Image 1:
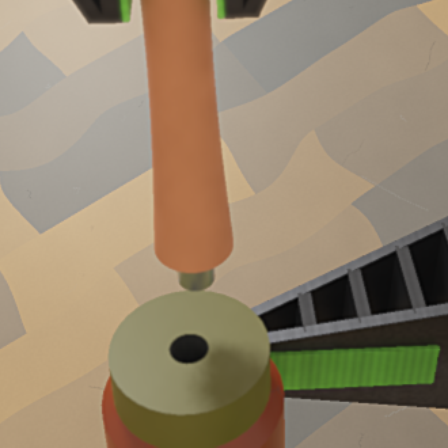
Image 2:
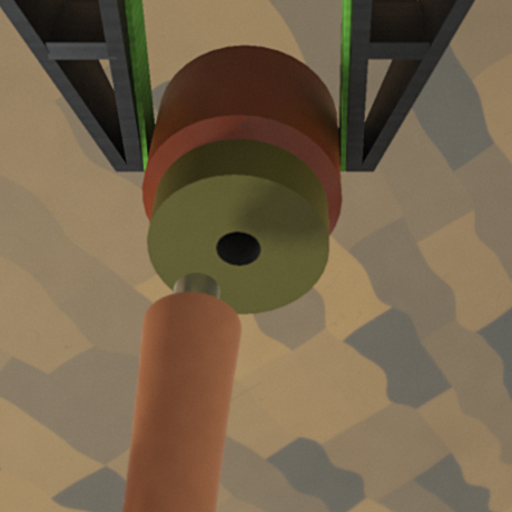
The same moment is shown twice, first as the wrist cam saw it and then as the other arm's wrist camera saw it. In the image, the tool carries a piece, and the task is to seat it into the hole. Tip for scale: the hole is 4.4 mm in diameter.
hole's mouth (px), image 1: (189, 348)
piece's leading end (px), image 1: (196, 278)
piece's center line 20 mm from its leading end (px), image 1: (185, 132)
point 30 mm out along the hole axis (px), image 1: (170, 131)
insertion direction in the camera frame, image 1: [0.03, 0.84, 0.54]
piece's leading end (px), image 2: (197, 289)
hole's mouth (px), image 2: (238, 249)
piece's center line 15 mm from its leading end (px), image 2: (181, 419)
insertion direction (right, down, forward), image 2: [0.00, -0.63, 0.77]
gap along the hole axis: 7.3 mm
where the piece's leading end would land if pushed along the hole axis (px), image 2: (203, 237)
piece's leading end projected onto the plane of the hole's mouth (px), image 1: (200, 325)

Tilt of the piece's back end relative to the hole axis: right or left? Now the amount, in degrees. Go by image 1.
0 deg

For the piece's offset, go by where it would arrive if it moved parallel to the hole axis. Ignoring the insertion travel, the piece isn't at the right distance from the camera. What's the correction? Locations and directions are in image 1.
Bring it closer to the camera.

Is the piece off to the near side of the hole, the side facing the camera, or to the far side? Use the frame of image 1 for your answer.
far

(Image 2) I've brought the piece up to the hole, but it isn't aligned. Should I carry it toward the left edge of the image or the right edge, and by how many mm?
The right edge, 3.5 mm
